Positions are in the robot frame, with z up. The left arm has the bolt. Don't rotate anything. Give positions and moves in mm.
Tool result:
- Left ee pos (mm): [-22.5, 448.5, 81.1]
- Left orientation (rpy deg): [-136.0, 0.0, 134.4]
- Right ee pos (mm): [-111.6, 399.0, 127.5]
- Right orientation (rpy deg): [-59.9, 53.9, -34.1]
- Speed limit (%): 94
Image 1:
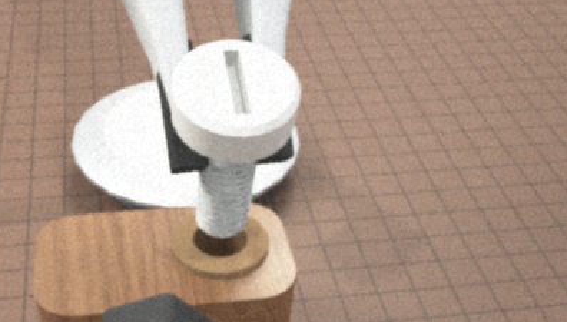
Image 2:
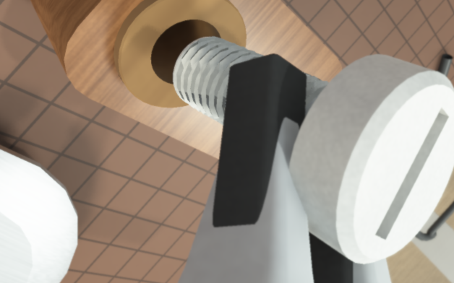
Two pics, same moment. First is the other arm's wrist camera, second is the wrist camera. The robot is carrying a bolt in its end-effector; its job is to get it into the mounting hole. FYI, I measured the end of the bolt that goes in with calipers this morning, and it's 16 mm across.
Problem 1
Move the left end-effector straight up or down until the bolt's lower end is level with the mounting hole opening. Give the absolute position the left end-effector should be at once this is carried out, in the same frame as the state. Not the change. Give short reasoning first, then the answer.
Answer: Now at [-22.5, 448.5, 81.1]
Move by [0.0, 0.0, -8.7]
x: -22.5 + 0.0 = -22.5
y: 448.5 + 0.0 = 448.5
z: 81.1 - 8.7 = 72.4
=> [-22.5, 448.5, 72.4]
